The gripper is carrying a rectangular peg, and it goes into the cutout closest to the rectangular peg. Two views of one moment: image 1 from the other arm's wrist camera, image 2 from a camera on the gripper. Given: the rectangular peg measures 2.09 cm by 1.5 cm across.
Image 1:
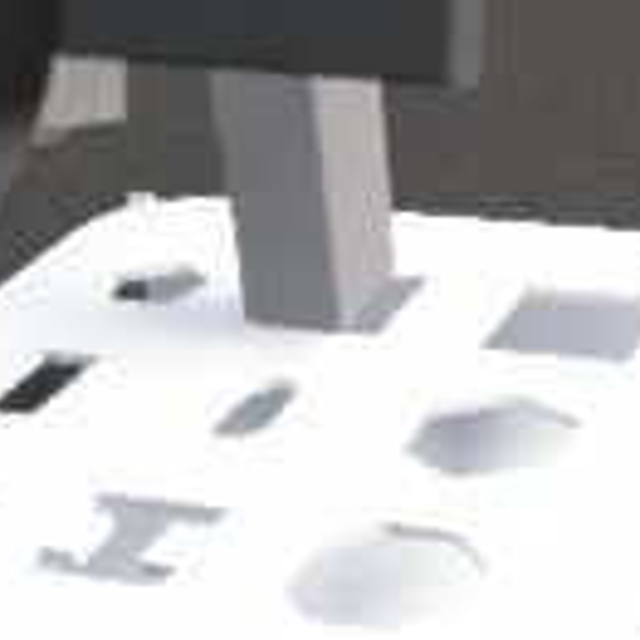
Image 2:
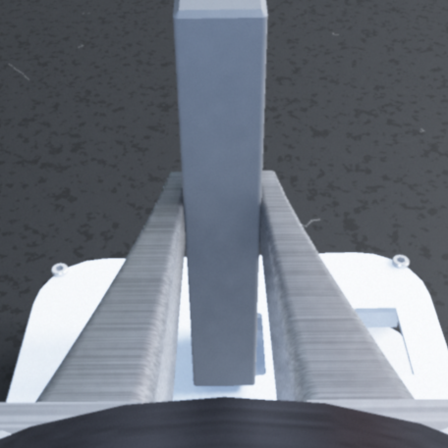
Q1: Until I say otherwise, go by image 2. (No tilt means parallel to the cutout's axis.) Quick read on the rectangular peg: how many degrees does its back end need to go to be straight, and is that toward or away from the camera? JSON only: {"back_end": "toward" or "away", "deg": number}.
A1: {"back_end": "away", "deg": 4}
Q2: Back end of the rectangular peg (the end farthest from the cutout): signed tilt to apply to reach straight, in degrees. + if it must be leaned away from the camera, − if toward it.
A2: 4°
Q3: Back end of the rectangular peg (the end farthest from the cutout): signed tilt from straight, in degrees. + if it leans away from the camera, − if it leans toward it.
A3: -4°
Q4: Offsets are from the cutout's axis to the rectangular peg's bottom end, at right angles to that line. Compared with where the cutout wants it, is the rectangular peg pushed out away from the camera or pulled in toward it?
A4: Pulled in
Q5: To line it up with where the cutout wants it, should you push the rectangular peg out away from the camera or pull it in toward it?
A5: Push out
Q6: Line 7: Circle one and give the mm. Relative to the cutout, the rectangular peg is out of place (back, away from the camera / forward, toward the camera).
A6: Forward, toward the camera, 5 mm
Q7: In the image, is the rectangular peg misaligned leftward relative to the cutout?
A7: Yes
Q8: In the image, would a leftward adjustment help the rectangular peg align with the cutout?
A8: No
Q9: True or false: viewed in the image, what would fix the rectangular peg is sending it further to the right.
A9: True
